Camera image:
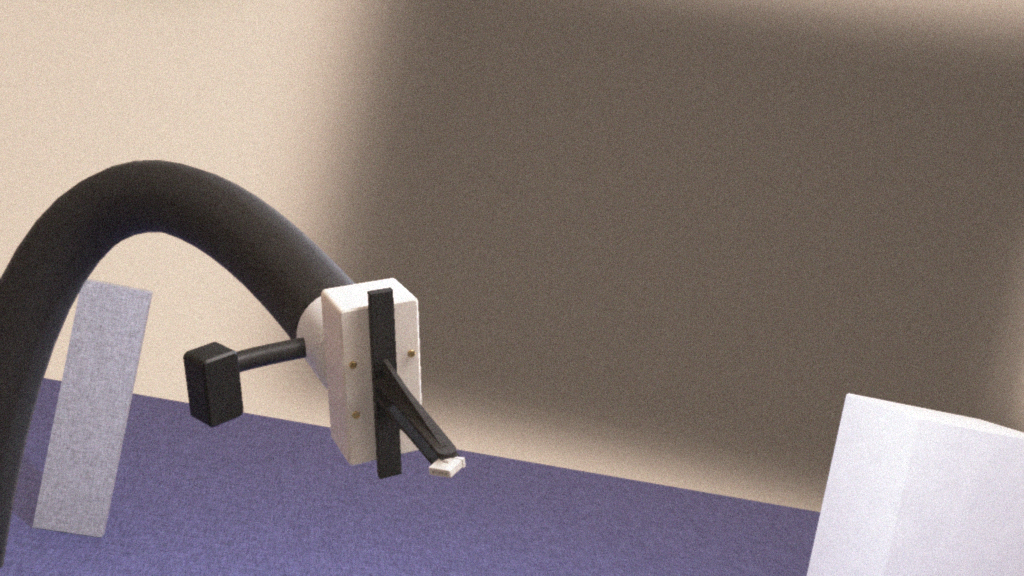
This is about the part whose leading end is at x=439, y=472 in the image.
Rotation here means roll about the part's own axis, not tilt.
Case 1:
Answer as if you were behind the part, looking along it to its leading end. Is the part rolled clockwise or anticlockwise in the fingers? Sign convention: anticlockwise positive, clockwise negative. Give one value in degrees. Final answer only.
-7
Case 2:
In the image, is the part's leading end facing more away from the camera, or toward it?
Toward
